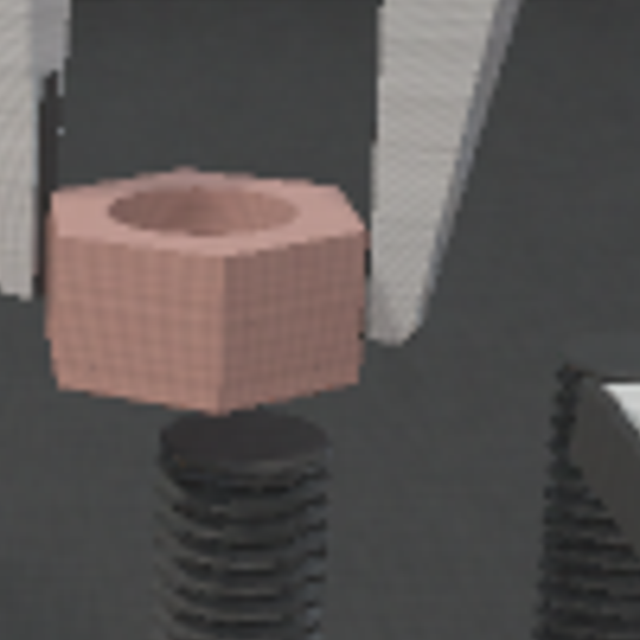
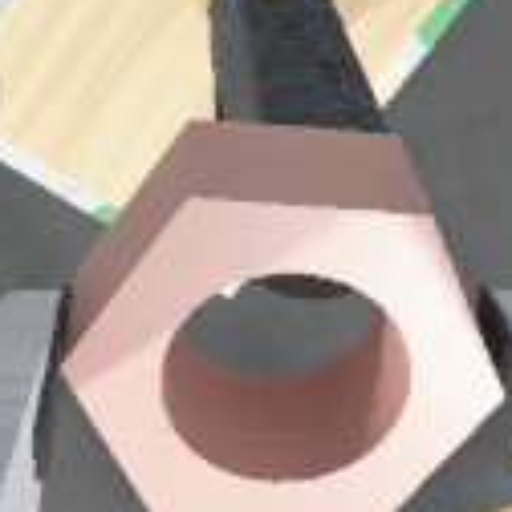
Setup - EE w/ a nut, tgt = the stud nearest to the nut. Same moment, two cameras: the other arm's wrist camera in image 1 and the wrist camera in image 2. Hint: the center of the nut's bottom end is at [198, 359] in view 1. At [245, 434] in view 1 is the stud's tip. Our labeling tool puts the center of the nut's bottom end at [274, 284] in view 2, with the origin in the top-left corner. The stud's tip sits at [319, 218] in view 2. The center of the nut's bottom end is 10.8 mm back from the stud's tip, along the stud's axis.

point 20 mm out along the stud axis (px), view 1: [251, 291]
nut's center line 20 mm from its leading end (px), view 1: [202, 213]
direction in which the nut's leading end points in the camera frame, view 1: [0.03, 0.94, 0.34]
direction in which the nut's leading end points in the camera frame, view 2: [0.00, -0.50, 0.87]
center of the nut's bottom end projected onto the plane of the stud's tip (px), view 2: [269, 242]
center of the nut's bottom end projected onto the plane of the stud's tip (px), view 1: [195, 435]
